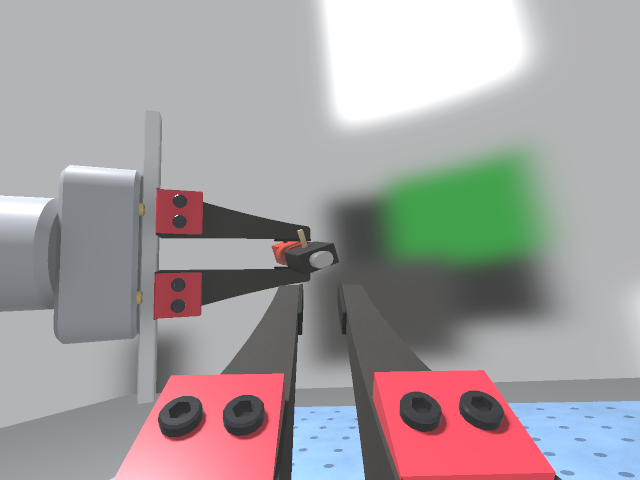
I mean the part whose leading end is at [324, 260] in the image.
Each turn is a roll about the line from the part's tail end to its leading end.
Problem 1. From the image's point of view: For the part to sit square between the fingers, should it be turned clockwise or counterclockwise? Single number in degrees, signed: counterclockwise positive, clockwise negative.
-19

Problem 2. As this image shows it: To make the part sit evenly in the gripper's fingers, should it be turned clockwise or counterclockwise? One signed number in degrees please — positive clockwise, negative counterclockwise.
+19

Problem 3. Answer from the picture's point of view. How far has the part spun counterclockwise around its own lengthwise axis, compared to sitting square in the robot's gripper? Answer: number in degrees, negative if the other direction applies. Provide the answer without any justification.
+19

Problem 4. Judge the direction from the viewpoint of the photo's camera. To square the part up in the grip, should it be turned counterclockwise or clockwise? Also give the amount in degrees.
clockwise, 19°
